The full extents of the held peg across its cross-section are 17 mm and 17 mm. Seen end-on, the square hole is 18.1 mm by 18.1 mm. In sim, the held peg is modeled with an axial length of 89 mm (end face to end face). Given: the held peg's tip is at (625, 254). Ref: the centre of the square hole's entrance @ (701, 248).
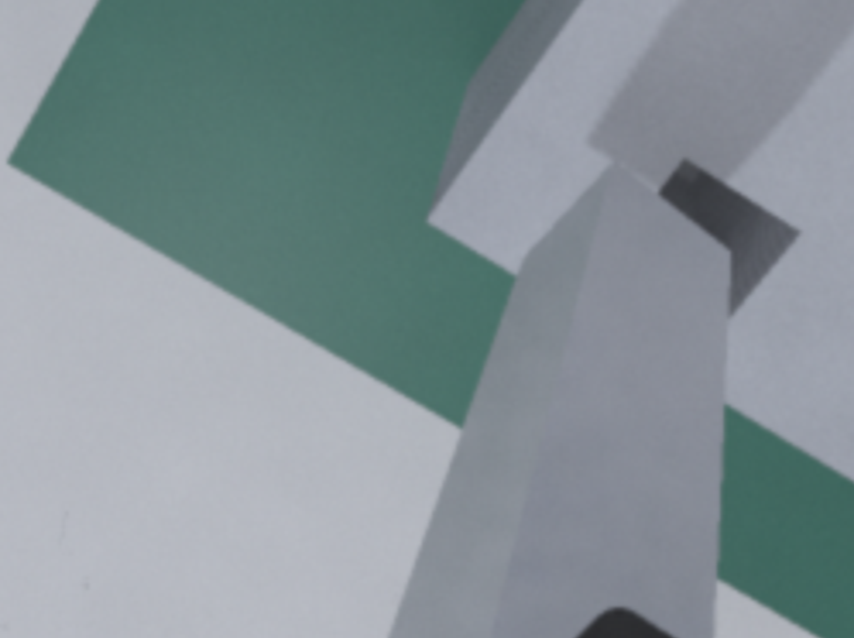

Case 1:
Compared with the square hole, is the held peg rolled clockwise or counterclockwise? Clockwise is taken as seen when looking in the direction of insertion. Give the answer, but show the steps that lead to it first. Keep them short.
Across its tip, its midline runs from (567, 209) to (682, 298)
Matched to the square hole, that would run from (564, 213) to (686, 295)
So it's rolled about 4° clockwise
Answer: clockwise
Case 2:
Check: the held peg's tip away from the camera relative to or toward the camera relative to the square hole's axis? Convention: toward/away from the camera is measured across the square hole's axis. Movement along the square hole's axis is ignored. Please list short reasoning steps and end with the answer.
Tip at (625, 254), square hole at (701, 248)
Gap along the axis ≈ 13.4 mm
Pushed straight in, it lands at (623, 199)
Its miss has a component of 54.5 px toward the camera
Scale that way ≈ 7.1 px/mm
Offset = 54.5 / 7.1 = 7.7 mm
Answer: toward
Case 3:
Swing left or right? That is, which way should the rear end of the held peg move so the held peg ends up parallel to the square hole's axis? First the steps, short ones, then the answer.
Tip at (625, 254)
50 mm back along its center line: (551, 618)
If it were straight, that would be at (638, 606)
The difference has a component of 88.9 px left
At about 13.6 px/mm, that's 88.9 / 13.6 = 6.5 mm
Its rear end leans asin(6.5 / 50) = 7° that way, so its tip points right
Answer: right
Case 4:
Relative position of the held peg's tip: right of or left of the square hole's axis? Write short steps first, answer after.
Tip at (625, 254), square hole at (701, 248)
Gap along the axis ≈ 13.4 mm
Pushed straight in, it lands at (623, 199)
Its miss has a component of 72.3 px left
Scale that way ≈ 7.94 px/mm
Offset = 72.3 / 7.94 = 9.1 mm
Answer: left
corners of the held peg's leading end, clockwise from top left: (613, 160), (731, 252), (636, 343), (524, 256)
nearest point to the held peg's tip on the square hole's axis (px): (710, 306)
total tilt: 8°
